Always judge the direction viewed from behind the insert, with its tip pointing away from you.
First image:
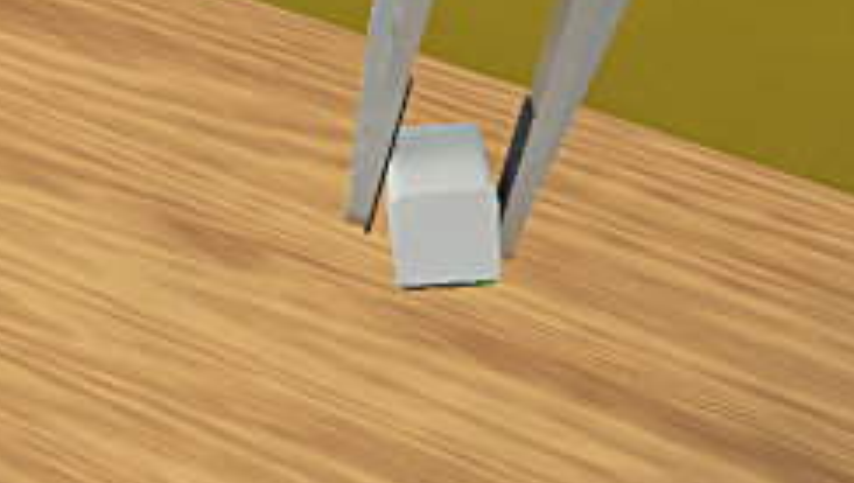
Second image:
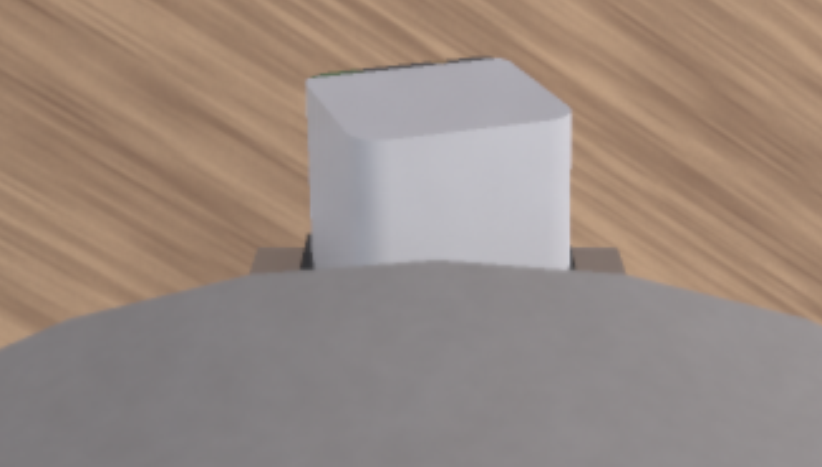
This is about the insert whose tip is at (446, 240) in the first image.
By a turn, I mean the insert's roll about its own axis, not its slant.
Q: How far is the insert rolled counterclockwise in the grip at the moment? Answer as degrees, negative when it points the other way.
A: -18
